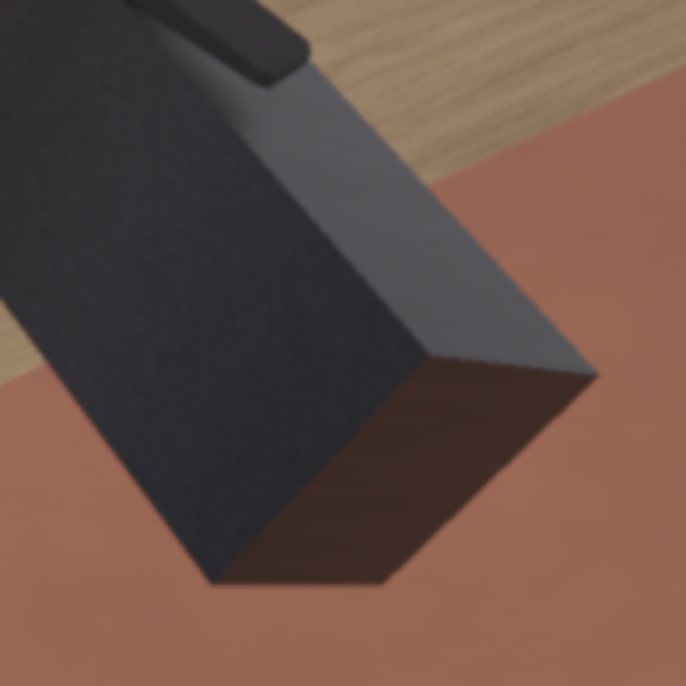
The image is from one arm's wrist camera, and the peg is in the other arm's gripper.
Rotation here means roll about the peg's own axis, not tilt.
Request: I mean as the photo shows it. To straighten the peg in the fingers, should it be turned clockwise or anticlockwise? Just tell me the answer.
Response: anticlockwise
